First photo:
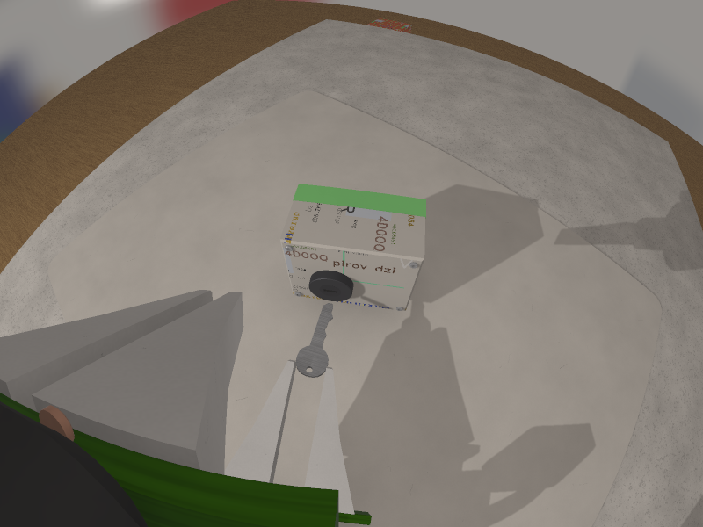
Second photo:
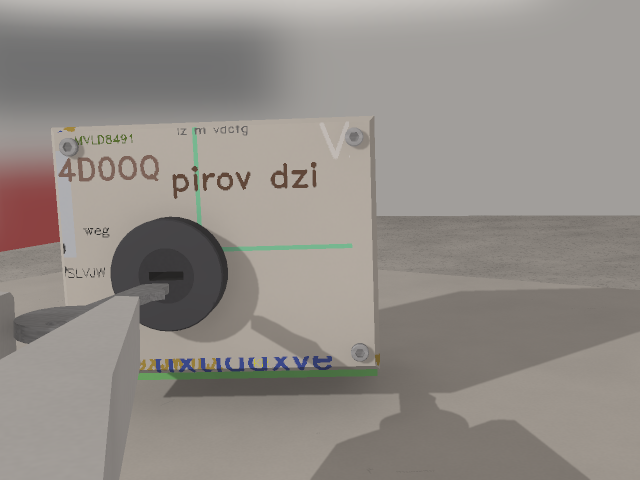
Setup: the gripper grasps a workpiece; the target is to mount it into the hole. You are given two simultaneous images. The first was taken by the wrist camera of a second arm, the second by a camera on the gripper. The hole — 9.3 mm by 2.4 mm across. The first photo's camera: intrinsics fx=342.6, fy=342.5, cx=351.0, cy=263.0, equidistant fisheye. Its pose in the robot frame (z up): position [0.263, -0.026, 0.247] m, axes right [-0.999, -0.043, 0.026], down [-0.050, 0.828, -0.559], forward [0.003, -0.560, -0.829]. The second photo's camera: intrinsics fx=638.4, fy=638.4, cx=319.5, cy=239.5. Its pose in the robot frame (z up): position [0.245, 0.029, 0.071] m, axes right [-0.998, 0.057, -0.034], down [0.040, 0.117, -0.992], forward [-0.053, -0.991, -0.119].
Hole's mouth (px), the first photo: (330, 291)
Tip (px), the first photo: (330, 304)
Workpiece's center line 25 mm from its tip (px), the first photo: (320, 336)
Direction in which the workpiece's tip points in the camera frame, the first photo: [0.24, -0.78, 0.58]
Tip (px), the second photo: (163, 287)
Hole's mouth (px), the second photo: (166, 276)
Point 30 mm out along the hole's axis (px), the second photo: (127, 300)
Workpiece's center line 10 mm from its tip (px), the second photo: (147, 294)
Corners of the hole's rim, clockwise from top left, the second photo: (148, 272), (183, 271), (183, 280), (149, 280)
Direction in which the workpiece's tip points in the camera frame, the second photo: [0.15, -0.09, 0.99]
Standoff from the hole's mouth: 9.1 mm
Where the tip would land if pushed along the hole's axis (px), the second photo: (173, 280)
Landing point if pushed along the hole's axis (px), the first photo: (333, 292)
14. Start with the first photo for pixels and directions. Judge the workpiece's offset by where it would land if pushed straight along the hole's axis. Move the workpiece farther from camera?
No
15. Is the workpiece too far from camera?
Yes
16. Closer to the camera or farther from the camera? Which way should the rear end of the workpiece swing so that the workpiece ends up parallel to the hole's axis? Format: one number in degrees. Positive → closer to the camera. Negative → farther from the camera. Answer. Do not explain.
-1
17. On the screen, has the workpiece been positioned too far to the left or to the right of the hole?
It has been positioned too far to the right.
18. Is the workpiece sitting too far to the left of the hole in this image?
No
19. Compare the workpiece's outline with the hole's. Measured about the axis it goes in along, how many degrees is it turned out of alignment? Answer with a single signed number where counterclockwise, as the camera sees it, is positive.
-3 degrees
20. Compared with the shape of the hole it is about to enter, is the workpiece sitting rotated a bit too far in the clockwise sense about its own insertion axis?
Yes
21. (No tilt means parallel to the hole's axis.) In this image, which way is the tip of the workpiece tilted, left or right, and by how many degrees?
Right, 6 degrees
